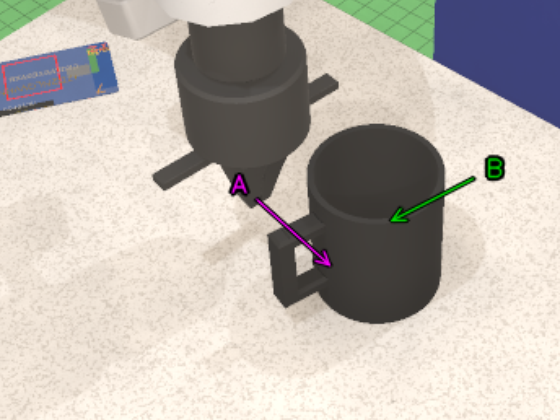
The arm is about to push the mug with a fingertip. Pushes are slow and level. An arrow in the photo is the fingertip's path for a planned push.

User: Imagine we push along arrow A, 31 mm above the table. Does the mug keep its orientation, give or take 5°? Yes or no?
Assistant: No
